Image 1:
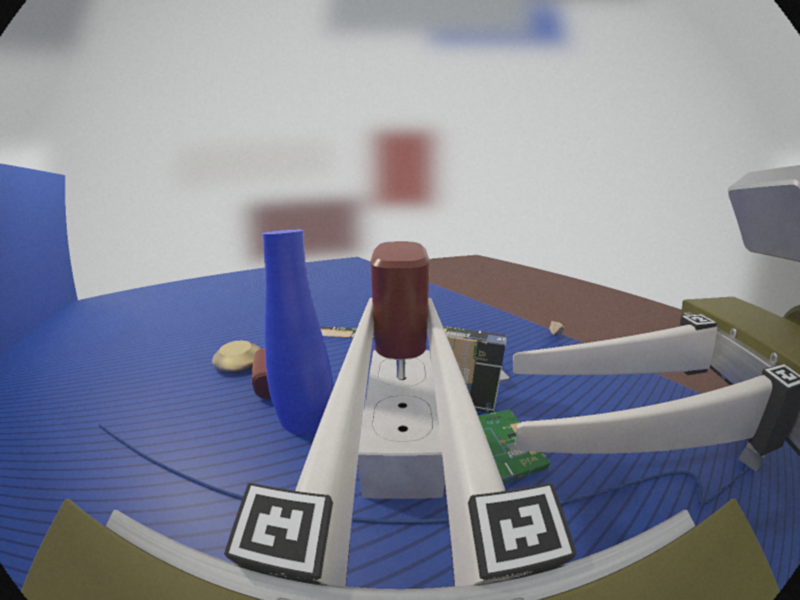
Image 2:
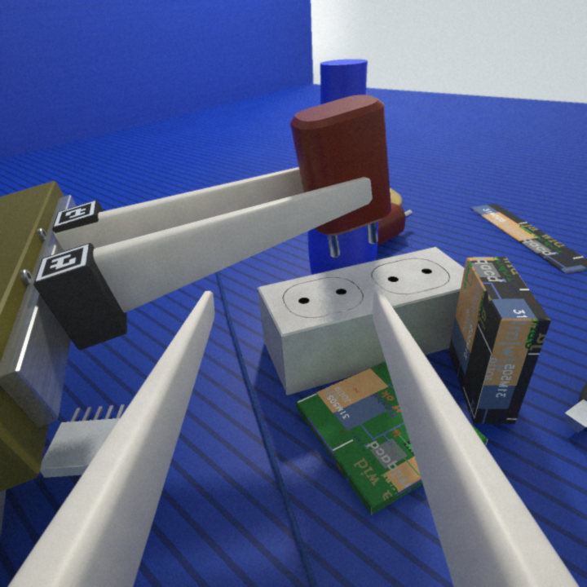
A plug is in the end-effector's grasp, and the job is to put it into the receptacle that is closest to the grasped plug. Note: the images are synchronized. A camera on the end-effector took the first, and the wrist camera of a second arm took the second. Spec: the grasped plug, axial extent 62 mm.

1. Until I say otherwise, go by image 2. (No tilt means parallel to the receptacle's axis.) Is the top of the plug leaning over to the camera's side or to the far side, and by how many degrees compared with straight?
To the camera's side, 3 degrees.
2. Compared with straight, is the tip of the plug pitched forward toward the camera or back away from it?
The tip is pitched back away from the camera.
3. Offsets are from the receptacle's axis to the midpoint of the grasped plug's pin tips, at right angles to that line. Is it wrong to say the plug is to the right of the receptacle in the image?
No
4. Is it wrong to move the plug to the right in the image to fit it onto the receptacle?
Yes
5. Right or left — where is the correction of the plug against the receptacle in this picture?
Left
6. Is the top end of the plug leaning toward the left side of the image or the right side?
Left side
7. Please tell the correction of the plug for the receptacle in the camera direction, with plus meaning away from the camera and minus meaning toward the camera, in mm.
-7.4 mm
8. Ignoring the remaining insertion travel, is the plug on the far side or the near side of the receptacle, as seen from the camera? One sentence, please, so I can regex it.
It is on the far side.
